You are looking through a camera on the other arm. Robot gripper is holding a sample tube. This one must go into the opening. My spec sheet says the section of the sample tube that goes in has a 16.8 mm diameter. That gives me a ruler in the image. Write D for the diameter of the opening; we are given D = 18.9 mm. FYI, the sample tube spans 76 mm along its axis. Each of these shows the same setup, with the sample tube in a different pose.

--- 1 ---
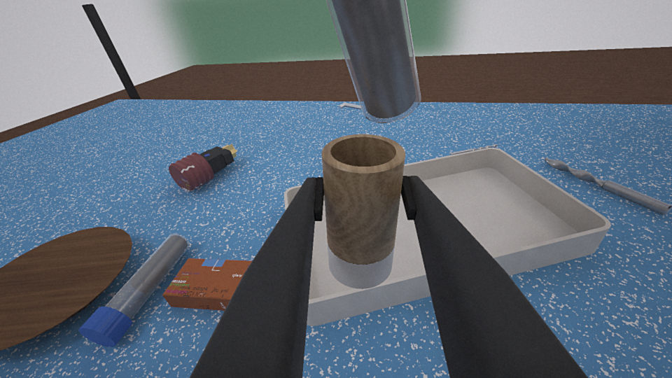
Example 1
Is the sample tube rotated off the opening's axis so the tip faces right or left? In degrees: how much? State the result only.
16° right

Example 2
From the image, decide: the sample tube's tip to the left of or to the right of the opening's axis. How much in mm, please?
7.5 mm right

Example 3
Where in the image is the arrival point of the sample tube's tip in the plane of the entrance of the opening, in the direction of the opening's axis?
(389, 139)

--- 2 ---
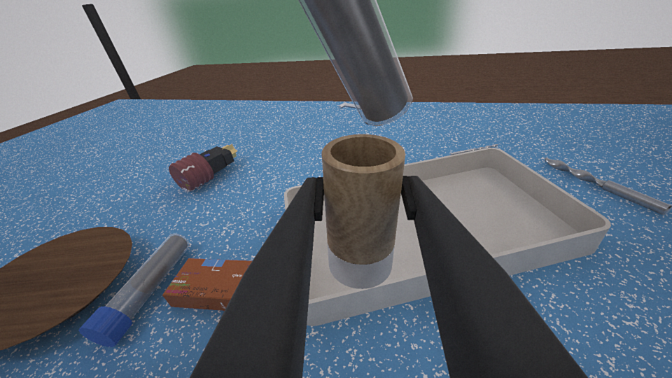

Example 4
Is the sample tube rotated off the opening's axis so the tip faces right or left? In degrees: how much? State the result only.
25° right

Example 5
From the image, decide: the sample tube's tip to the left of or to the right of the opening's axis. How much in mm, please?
6.7 mm right

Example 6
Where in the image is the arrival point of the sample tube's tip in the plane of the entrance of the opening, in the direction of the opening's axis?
(386, 130)

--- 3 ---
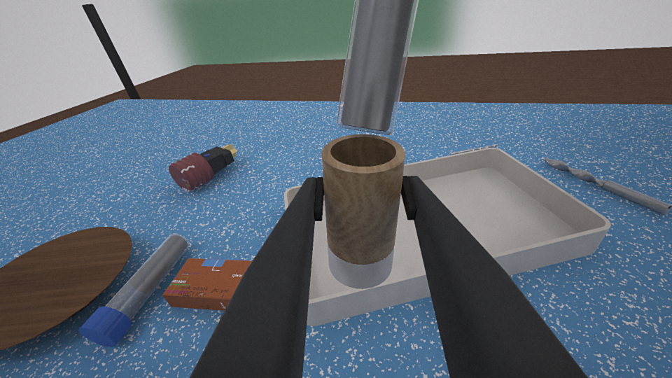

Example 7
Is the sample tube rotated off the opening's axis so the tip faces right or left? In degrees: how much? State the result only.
8° left

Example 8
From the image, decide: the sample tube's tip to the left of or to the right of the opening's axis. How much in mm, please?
0.0 mm

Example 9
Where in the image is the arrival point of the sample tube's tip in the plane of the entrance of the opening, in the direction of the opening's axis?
(363, 143)

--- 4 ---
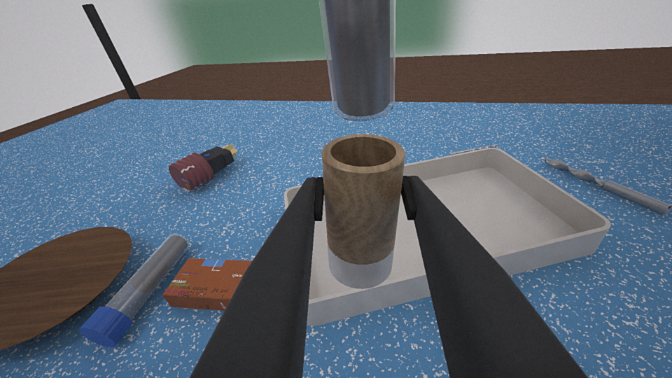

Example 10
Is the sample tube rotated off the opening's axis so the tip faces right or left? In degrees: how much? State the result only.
5° right

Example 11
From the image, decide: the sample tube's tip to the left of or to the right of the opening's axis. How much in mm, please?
0.1 mm left

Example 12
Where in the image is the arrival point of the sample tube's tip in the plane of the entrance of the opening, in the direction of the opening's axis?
(362, 144)

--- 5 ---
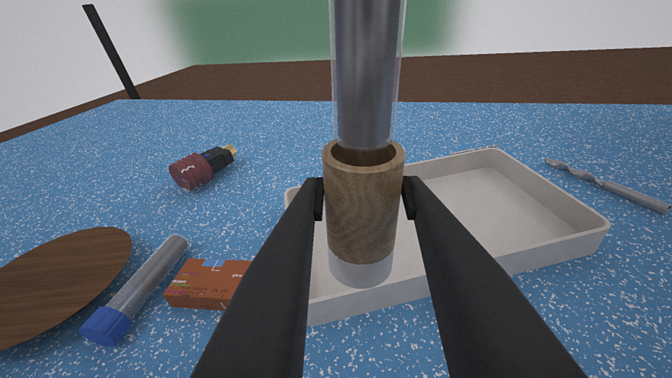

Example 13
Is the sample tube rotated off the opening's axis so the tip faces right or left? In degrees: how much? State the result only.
0°

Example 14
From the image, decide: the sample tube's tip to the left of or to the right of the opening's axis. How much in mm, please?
0.0 mm

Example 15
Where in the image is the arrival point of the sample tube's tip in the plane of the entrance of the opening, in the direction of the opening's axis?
(363, 150)

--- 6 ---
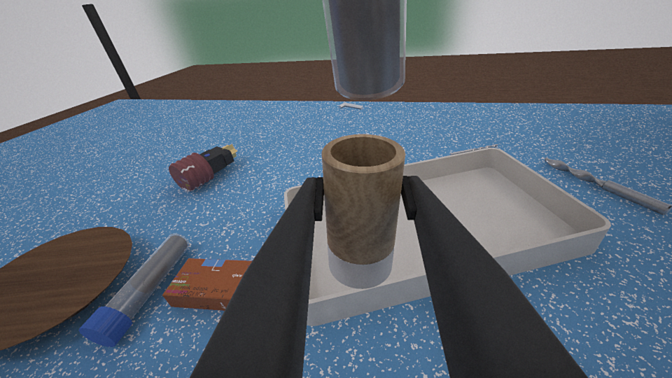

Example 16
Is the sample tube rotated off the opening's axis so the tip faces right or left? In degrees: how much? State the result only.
6° right

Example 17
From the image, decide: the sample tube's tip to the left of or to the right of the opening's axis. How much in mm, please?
1.2 mm right

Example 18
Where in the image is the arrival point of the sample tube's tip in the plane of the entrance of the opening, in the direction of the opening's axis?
(367, 154)

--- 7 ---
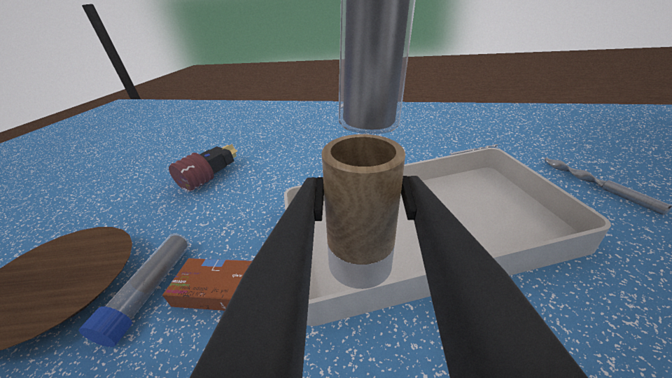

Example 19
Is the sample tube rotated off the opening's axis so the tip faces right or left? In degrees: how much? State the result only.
2° left

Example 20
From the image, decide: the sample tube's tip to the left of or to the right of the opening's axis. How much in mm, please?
1.3 mm right

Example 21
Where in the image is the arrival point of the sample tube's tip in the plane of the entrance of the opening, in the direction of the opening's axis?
(367, 148)

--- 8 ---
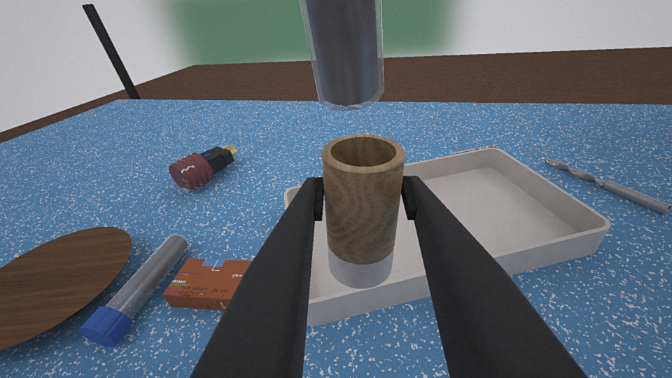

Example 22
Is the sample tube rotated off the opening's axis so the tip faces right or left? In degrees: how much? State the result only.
6° right

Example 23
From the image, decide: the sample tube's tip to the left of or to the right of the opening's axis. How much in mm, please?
3.4 mm left

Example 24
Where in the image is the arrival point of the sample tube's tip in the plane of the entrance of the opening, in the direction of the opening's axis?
(351, 151)
